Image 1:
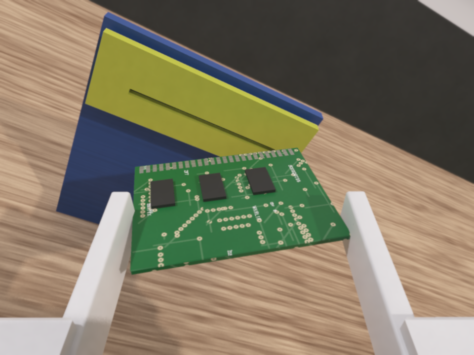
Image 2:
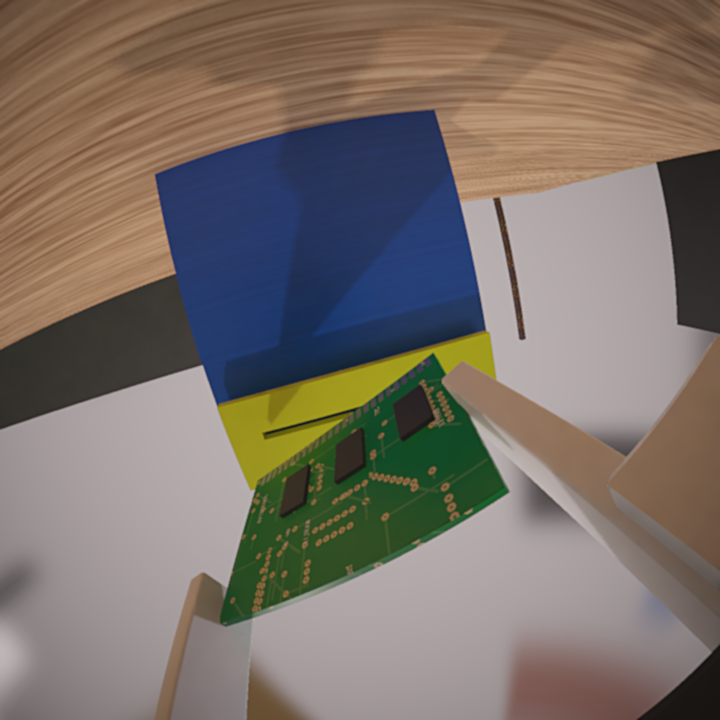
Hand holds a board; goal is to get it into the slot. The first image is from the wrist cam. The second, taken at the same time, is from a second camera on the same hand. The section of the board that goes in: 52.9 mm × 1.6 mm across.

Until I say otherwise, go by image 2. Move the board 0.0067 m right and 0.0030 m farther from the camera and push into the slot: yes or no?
No. Swing the board's rear end 9° right and 8° closer to the camera, pivoting on its leading end. Twist it 27° clockwise, as seen from its rear end. Then make that move, and push it straight in.
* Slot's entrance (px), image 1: (205,123)
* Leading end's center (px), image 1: (219,158)
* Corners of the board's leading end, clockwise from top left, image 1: (137,166), (295,147), (295,151), (138,170)
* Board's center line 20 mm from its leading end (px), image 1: (230,197)
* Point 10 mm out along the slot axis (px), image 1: (203,140)
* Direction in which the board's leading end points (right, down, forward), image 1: [-0.20, -0.59, 0.78]
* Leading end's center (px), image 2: (338,426)
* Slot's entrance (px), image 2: (362,409)
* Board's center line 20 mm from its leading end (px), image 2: (335,486)
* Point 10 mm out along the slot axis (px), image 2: (368,424)
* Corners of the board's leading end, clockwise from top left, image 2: (259,478), (430,353), (434,359), (264,482)
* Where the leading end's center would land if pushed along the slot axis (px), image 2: (334,407)
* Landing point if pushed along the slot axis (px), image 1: (220,136)

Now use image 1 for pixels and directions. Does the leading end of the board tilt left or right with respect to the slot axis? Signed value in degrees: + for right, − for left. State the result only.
-11

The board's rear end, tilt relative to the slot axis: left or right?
Right
